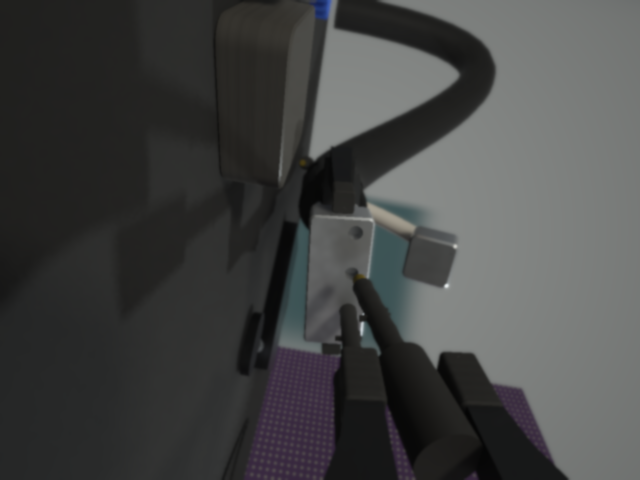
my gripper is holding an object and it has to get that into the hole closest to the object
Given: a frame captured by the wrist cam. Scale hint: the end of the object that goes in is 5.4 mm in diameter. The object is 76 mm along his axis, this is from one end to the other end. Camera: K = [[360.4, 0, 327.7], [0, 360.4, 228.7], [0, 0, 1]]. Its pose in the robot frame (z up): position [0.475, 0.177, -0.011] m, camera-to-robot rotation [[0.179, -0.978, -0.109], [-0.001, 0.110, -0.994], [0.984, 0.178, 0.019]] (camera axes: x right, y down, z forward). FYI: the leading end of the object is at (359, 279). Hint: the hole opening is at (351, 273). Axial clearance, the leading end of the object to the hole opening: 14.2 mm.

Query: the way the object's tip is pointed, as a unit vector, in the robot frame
[0.22, -0.95, -0.20]
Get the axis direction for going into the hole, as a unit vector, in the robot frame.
[0.24, -0.97, -0.05]
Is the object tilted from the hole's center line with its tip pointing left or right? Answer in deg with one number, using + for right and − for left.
-9
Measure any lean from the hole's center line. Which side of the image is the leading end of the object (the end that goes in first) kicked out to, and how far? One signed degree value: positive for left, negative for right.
9°
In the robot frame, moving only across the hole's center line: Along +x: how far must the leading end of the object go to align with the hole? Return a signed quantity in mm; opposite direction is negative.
-5
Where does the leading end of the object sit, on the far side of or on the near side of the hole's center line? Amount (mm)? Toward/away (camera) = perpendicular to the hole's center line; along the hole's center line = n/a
4 mm to the near side
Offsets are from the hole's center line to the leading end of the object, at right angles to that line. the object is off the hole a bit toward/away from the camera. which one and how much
toward, 4 mm
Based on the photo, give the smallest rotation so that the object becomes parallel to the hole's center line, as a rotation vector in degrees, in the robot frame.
[-9, -2, 1]
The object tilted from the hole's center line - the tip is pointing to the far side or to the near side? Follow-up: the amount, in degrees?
2 degrees to the near side
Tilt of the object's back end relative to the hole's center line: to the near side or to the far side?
far side
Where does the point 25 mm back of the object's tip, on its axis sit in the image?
(377, 316)
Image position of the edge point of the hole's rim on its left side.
(344, 274)
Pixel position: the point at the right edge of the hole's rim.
(358, 272)
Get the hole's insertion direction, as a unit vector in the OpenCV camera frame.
[-0.01, -0.35, 0.94]
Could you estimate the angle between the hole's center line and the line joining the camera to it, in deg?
28
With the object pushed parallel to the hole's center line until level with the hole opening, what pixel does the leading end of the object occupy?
(356, 263)
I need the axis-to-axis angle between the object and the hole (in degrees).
9
